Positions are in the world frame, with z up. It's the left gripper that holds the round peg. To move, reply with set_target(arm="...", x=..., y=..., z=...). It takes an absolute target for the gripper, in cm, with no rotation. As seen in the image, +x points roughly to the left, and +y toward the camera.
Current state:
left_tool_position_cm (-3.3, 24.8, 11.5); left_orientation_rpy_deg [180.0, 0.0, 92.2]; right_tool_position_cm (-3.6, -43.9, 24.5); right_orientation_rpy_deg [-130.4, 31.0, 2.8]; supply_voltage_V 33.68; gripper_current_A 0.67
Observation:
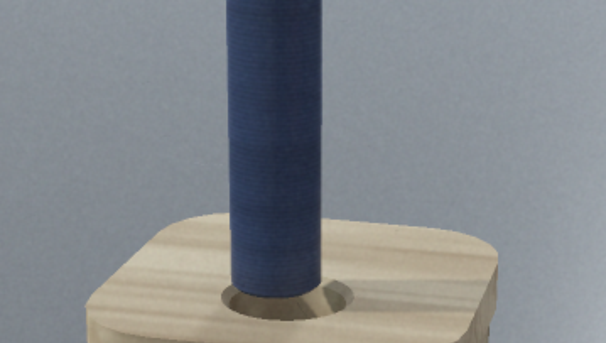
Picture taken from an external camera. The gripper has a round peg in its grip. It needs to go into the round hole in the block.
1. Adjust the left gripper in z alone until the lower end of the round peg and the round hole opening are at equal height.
set_target(arm="left", x=-3.3, y=24.8, z=11.3)
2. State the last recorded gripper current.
0.67 A
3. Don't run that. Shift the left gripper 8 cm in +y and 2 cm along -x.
set_target(arm="left", x=-5.3, y=32.8, z=11.5)
